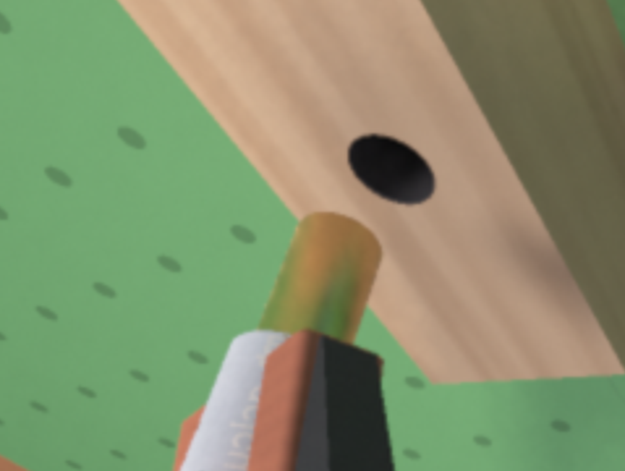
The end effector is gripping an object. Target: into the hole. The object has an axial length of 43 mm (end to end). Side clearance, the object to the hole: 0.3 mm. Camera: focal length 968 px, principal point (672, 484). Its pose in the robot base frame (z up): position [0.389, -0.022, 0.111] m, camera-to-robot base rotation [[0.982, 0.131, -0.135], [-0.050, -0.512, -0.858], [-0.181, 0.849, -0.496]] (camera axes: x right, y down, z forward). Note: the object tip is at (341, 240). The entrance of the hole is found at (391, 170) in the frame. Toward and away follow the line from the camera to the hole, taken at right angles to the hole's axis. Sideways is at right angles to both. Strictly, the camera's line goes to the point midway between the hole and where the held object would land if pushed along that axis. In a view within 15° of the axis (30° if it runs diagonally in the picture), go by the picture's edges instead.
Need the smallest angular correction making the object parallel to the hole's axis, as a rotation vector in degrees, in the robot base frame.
[-3, -4, 0]
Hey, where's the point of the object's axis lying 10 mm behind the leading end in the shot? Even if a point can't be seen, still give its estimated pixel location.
(312, 319)
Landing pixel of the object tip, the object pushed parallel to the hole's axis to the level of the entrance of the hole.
(377, 164)
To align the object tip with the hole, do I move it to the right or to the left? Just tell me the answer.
Right
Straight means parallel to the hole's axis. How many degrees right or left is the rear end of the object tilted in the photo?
5° right.
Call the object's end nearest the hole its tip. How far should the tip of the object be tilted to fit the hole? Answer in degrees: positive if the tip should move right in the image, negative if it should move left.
+5°
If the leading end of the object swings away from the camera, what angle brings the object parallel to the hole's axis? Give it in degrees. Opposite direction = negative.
0
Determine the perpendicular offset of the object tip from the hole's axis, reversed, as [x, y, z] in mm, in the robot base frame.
[1.3, -0.7, 0.0]
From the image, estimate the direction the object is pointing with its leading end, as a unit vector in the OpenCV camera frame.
[0.12, -0.88, 0.46]
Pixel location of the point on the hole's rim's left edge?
(351, 148)
